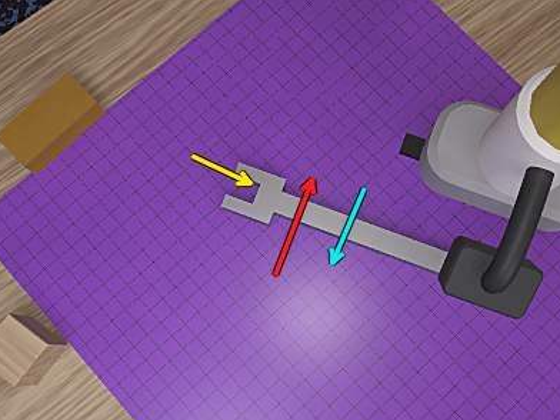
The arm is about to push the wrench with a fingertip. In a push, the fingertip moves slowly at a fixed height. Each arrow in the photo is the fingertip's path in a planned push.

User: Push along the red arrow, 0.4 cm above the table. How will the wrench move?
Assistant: It slides, and turns clockwise by about 20° (seen from above).
